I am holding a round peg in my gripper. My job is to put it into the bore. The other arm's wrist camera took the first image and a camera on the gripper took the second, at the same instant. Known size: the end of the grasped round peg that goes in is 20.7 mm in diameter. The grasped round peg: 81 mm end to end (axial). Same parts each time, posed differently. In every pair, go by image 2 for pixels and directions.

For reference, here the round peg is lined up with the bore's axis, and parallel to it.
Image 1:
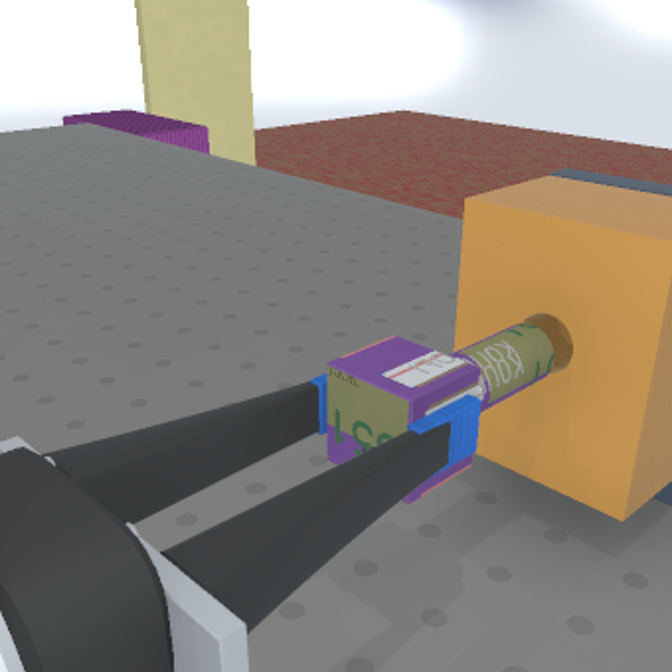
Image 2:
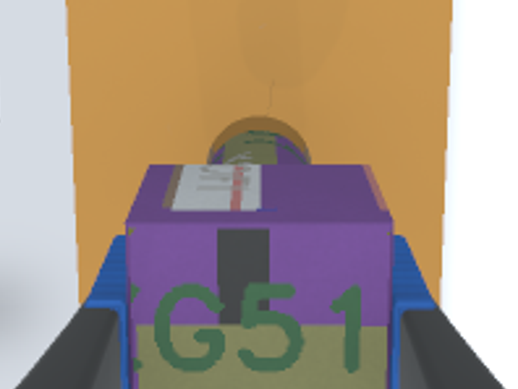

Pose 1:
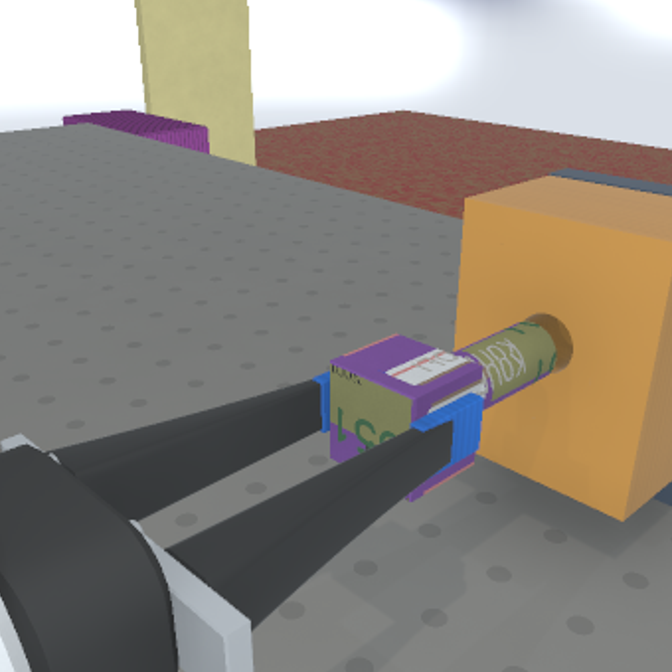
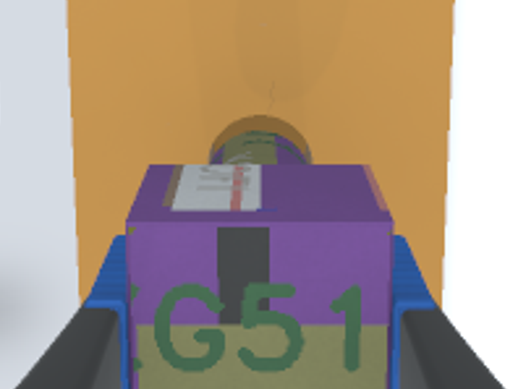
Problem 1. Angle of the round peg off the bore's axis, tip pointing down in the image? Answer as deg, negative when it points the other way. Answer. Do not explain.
0
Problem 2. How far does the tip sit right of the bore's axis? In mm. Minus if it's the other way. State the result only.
0
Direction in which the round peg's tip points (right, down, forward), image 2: [0.03, -0.22, 0.97]
